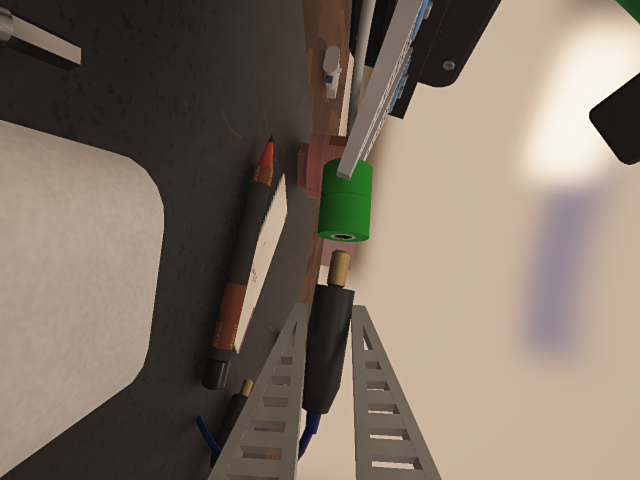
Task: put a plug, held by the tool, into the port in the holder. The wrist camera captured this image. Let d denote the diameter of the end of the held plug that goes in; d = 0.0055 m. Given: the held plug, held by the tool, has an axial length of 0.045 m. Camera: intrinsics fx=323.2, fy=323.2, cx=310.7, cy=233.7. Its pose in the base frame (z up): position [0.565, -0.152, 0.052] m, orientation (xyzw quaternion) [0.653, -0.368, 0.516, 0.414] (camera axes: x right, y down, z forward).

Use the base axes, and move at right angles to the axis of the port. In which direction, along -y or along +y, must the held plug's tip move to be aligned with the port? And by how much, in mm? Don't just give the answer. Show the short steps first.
Move right ≈ 0.2 mm, along [0.09, 0.01, 1.00]
Move to the far side ≈ 7.1 mm, along [0.18, -0.98, -0.01]
y: 0.2 × 0.01 + 7.1 × -0.98 = -7.0 mm
Final answer: -y, 7.0 mm

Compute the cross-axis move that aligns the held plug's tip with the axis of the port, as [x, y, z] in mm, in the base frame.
[1.3, -7.0, 0.1]

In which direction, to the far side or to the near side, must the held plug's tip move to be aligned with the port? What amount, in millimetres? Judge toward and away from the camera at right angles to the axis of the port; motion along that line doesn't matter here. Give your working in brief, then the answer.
Tip at x=341, y=251, port at x=343, y=236
Gap along the axis ≈ 5.9 mm
Pushed straight in, it lands at x=342, y=231
Its miss has a component of 4.8 px to the near side
Scale that way ≈ 0.67 px/mm
Offset = 4.8 / 0.67 = 7.2 mm
Final answer: Far side, 7.2 mm

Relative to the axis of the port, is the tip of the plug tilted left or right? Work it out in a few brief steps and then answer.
Tip at x=341, y=251
30 mm back along its center line: x=324, y=354
If it were straight, that would be at x=333, y=355
The difference has a component of 10.0 px left
At about 3.54 px/mm, that's 10.0 / 3.54 = 2.8 mm
Its back end leans asin(2.8 / 30) = 5° that way, so its tip points right
Final answer: Right

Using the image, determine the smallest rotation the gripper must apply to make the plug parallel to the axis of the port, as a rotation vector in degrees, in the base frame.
[-1, 5, -1]

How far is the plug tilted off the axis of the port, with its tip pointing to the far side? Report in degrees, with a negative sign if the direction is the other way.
-1

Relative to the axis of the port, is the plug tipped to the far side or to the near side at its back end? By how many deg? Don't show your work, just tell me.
Far side, 1 degree

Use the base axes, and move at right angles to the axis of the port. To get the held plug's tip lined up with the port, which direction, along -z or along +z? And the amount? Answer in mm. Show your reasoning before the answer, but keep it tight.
Move right ≈ 0.2 mm, along [0.09, 0.01, 1.00]
Move to the far side ≈ 7.1 mm, along [0.18, -0.98, -0.01]
z: 0.2 × 1.0 + 7.1 × -0.01 = 0.1 mm
Final answer: +z, 0.1 mm

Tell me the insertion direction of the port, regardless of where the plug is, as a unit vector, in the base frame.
[0.98, 0.18, -0.09]

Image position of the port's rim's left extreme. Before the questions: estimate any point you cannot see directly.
x=333, y=236

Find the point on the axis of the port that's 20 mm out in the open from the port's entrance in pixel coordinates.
x=338, y=299

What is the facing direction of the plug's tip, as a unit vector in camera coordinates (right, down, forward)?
[0.18, -0.97, 0.18]
